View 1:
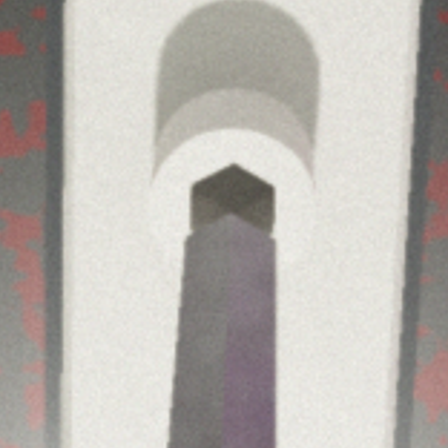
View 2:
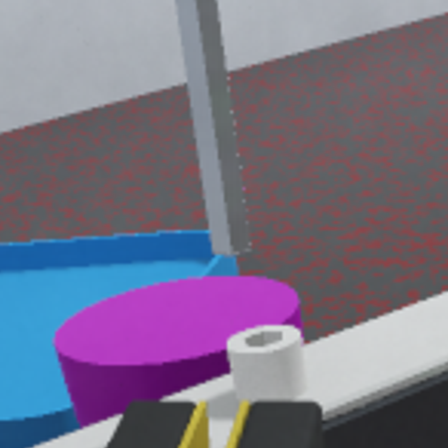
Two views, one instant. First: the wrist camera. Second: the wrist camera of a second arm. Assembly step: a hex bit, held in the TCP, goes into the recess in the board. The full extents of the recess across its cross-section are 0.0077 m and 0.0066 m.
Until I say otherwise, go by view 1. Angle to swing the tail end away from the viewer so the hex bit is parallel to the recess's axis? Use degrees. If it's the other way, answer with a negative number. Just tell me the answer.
-2.2
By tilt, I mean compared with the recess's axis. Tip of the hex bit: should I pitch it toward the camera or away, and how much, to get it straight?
Away, 2.2°
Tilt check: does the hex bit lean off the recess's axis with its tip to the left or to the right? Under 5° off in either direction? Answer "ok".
ok
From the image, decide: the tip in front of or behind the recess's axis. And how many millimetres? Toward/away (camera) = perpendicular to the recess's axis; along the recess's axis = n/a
In front, 2.9 mm
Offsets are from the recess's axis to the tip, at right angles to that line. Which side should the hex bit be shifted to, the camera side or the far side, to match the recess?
The far side, 2.9 mm.
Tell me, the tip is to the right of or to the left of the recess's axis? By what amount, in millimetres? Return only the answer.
Left, 0.1 mm
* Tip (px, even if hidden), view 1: (229, 258)
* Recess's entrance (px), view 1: (232, 208)
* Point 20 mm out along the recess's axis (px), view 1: (229, 314)
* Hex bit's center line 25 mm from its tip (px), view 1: (222, 435)
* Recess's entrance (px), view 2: (263, 338)
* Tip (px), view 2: (232, 250)
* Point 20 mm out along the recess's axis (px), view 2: (243, 228)
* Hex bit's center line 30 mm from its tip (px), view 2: (206, 69)
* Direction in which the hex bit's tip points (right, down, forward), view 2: [0.08, 0.91, 0.40]
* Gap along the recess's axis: 17.0 mm
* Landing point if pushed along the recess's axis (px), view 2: (249, 344)
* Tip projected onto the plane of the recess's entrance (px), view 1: (232, 173)
